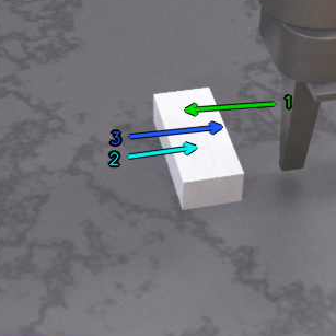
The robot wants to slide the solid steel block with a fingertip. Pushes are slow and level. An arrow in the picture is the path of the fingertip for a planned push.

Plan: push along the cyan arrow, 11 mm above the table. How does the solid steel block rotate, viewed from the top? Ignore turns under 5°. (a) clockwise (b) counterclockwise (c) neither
c
